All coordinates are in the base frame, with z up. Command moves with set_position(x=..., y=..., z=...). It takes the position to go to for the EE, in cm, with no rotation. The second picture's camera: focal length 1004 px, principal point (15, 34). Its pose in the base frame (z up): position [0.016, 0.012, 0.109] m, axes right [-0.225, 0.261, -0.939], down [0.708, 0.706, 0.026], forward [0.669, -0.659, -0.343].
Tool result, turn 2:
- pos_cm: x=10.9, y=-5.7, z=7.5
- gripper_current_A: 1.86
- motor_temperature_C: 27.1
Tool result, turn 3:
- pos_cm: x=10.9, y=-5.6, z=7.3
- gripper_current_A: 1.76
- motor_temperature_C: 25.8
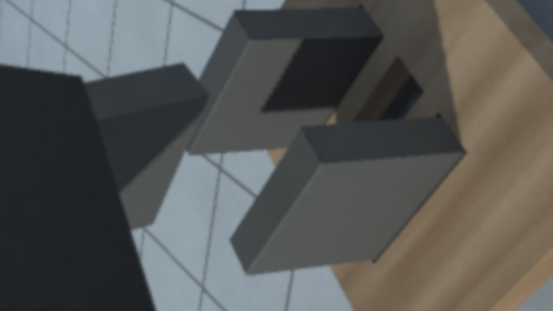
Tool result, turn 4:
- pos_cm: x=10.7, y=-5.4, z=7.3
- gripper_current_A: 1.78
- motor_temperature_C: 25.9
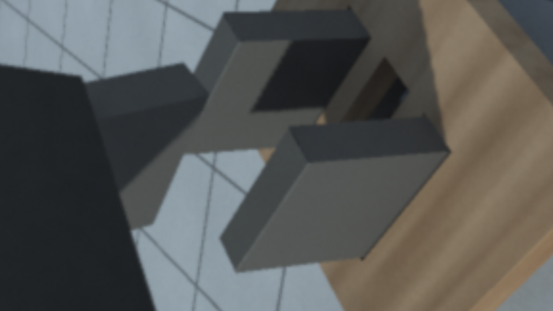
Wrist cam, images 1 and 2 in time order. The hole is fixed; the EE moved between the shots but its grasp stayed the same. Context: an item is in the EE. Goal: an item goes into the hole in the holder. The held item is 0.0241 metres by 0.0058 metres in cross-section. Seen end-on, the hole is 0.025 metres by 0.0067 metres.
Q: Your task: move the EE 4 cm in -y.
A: set_position(x=10.7, y=-9.4, z=7.3)
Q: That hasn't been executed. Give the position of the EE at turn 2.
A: x=10.9, y=-5.7, z=7.5
